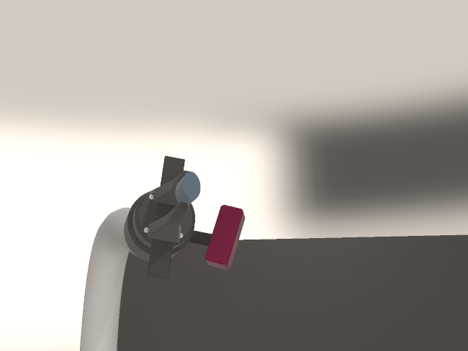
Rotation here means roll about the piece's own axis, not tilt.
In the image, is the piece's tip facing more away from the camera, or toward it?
toward
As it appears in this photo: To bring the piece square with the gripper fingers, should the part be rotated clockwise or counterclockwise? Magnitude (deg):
clockwise, 15°
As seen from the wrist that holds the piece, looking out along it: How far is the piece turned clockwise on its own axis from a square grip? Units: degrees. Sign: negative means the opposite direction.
15
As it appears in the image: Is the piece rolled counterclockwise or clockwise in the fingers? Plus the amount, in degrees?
counterclockwise, 15°
